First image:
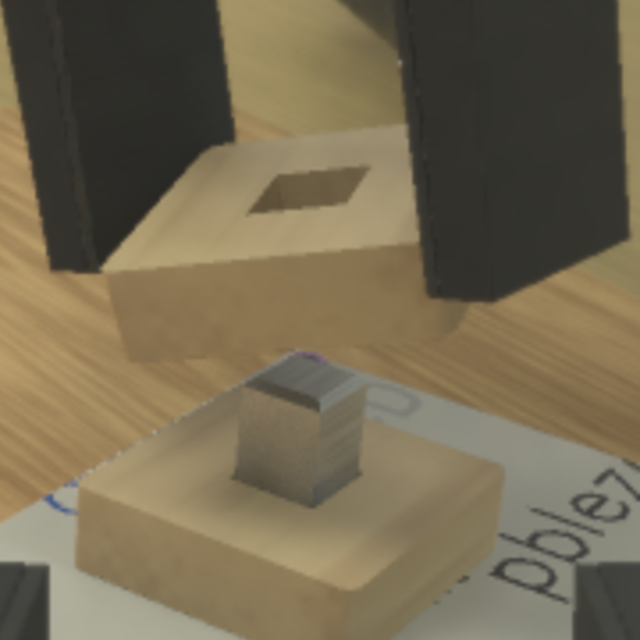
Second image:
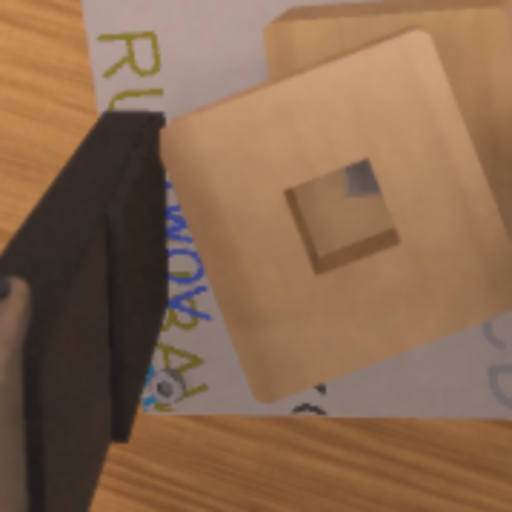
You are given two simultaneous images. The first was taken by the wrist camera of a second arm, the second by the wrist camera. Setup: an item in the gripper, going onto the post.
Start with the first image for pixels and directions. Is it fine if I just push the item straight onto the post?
No. Swing the item's tail end 17° right, pivoting on its leading end. Roll it 15° clockwise, as seen from its tail end. Shift the item 2 mm left. Then push it straight on.
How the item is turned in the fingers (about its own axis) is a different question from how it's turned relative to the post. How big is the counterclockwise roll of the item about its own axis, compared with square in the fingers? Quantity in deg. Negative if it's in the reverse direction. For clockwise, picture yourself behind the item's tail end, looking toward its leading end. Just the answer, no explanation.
21
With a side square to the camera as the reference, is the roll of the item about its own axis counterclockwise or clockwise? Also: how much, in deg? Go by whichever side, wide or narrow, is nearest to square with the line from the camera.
21° clockwise
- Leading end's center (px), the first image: (331, 279)
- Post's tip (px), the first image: (306, 375)
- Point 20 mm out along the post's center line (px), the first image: (323, 193)
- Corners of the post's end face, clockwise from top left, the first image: (255, 377), (294, 353), (356, 374), (318, 398)
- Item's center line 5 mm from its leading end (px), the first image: (320, 234)
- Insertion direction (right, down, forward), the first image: [-0.09, 0.92, 0.38]
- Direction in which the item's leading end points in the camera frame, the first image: [0.21, 0.91, 0.36]
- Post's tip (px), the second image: (374, 163)
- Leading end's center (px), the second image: (343, 200)
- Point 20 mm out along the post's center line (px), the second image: (332, 221)
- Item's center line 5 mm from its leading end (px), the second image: (342, 208)
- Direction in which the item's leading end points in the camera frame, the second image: [0.02, 0.01, 1.00]
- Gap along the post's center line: 11 mm
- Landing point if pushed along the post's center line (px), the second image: (365, 170)
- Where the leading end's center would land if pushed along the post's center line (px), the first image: (321, 376)
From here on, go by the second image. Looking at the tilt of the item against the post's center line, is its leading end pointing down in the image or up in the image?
Down
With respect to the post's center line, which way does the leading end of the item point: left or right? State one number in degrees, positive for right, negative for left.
-14
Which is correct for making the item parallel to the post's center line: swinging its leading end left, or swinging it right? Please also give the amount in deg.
14° right
